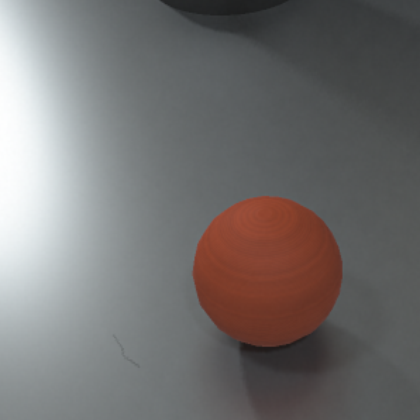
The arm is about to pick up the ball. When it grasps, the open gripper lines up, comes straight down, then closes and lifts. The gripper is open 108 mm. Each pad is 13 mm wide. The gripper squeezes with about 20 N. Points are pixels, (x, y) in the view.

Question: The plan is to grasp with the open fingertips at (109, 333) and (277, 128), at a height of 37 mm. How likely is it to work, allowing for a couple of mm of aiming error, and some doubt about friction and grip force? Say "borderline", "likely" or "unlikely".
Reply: unlikely
